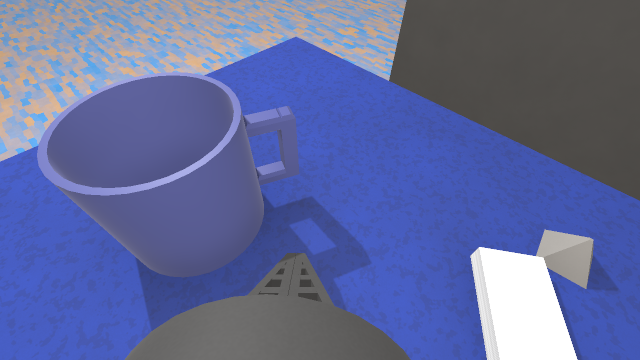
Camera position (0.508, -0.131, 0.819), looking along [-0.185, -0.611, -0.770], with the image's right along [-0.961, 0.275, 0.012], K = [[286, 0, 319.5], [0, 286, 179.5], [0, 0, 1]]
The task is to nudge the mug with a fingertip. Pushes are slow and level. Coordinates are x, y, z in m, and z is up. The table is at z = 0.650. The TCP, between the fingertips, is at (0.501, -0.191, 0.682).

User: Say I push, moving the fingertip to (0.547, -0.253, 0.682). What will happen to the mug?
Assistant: It slides along with almost no turn.

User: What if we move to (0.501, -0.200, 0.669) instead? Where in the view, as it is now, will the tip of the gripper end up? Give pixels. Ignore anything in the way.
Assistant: (293, 257)

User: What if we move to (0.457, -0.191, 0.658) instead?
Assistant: (370, 260)

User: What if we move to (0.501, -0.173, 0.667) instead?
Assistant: (305, 307)

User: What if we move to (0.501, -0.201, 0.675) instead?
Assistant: (292, 251)
